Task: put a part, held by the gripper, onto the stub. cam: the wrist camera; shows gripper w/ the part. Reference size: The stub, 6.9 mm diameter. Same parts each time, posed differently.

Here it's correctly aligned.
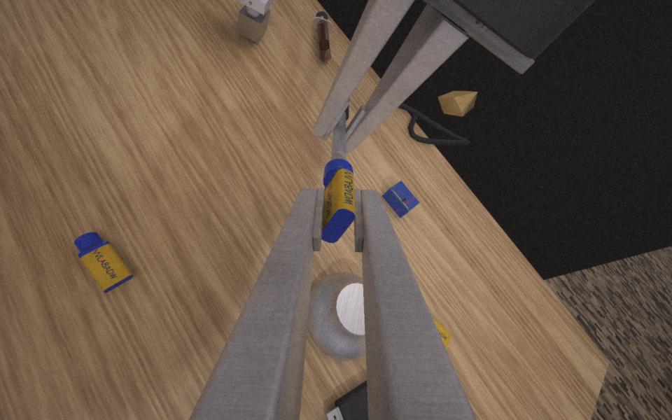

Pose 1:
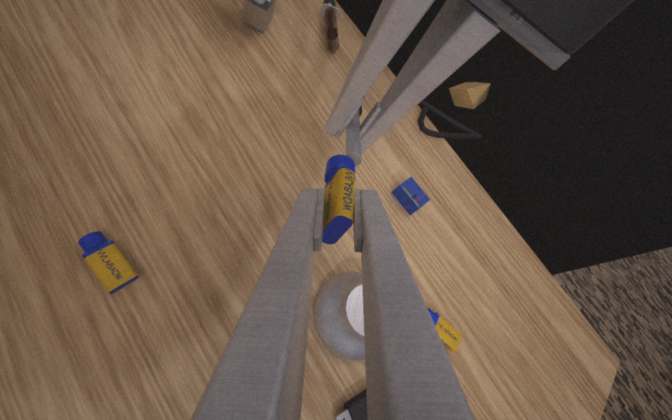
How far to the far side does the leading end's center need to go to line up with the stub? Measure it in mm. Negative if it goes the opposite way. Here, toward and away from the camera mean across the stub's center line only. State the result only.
-0.7

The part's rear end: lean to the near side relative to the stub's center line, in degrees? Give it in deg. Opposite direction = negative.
-5
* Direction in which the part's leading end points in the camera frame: [0.07, -0.72, 0.69]

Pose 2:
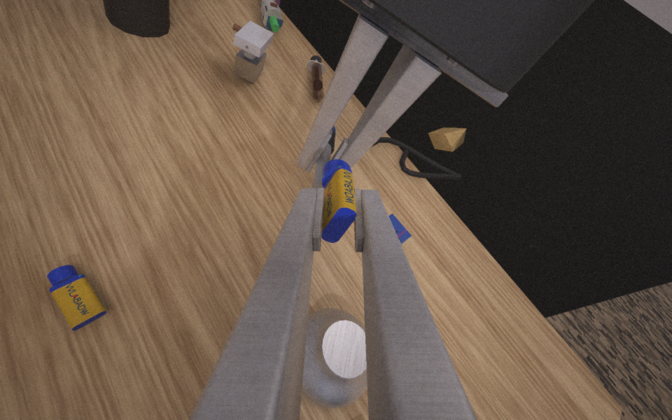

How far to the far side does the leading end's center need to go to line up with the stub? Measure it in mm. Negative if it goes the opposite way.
9.9

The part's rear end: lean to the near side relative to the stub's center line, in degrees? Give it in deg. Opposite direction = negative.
-5
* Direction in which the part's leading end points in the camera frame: [-0.01, -0.61, 0.79]

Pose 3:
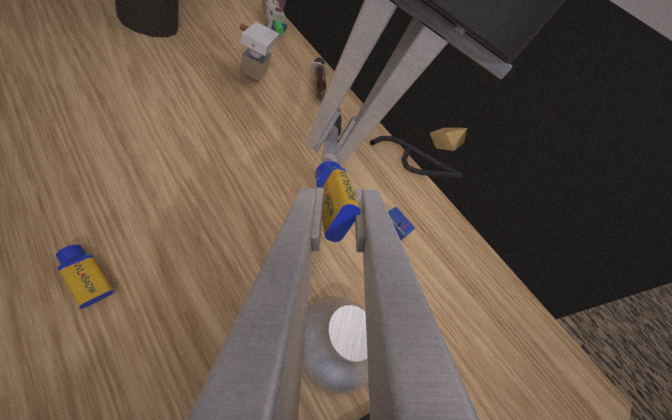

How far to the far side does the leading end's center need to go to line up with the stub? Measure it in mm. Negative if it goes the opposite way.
-1.4

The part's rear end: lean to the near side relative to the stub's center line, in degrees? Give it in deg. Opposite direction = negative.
-4
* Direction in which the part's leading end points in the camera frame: [-0.14, -0.57, 0.81]

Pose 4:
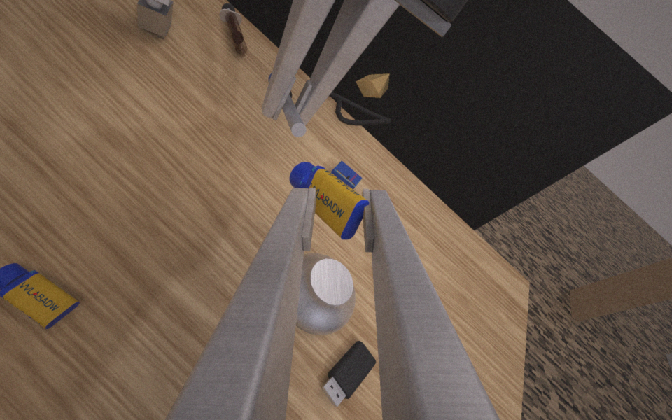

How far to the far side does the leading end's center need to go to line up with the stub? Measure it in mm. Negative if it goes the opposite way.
-6.4

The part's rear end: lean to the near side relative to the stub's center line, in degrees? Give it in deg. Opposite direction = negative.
-6
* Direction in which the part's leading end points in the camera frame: [-0.58, -0.51, 0.63]

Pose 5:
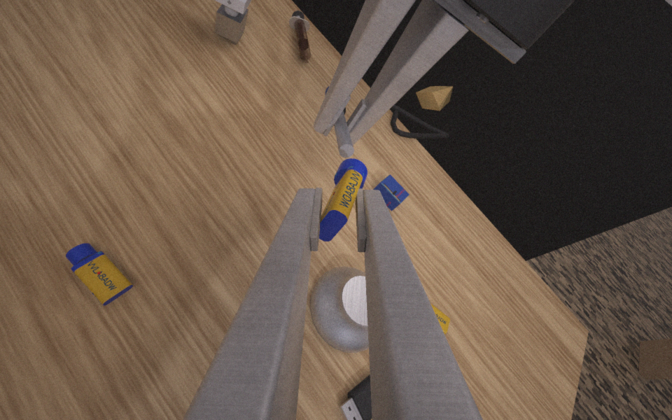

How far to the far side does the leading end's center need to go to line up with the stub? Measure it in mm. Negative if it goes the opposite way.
-0.9
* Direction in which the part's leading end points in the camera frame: [0.26, -0.63, 0.73]

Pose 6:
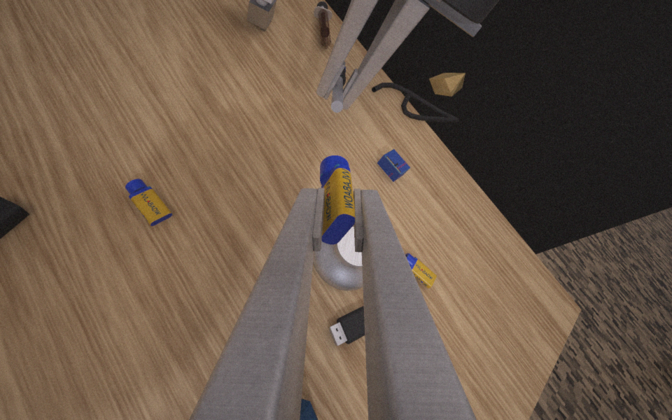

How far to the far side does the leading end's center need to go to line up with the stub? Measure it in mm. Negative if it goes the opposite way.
-1.5

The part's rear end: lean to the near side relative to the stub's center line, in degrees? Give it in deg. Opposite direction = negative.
-5
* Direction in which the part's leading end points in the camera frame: [-0.04, -0.70, 0.71]
